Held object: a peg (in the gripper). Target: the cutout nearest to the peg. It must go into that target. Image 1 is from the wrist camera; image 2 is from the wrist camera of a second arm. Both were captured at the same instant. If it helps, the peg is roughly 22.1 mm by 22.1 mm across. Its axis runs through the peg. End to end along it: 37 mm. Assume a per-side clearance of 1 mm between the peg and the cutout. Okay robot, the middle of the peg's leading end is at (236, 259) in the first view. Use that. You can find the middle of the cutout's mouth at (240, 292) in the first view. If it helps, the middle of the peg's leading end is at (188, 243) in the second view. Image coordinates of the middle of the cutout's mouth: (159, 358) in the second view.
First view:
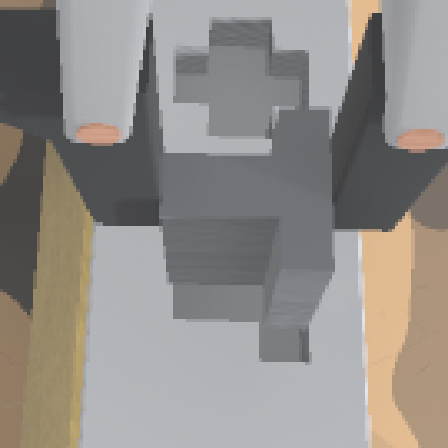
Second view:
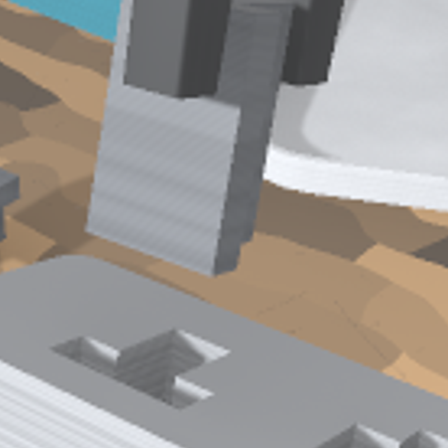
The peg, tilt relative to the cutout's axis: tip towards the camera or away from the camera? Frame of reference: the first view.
away

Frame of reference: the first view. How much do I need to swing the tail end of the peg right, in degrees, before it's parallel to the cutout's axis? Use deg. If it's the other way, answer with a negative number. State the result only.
2.0

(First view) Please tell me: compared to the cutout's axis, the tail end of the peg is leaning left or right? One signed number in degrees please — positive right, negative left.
-2.0
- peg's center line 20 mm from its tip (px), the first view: (241, 223)
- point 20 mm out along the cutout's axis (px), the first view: (250, 260)
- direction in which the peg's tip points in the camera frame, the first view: [0.04, 0.39, 0.92]
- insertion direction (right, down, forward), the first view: [0.00, 0.41, 0.91]
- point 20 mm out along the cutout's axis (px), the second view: (180, 232)
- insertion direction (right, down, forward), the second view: [-0.14, 0.96, 0.24]
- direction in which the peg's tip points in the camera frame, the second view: [-0.14, 0.97, 0.20]
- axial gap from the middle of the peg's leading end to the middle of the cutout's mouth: 18 mm
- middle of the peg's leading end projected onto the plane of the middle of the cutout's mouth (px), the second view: (169, 356)
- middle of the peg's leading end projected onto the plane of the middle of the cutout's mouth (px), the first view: (229, 288)

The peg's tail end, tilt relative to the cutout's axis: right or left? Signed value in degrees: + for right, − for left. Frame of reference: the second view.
0.1
